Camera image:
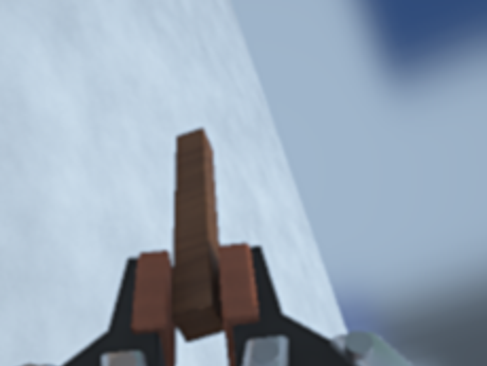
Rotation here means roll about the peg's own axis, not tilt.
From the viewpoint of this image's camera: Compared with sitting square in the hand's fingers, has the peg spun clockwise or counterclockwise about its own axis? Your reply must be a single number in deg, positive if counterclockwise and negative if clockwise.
16

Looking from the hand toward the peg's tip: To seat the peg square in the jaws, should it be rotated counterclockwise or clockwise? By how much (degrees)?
clockwise, 16°
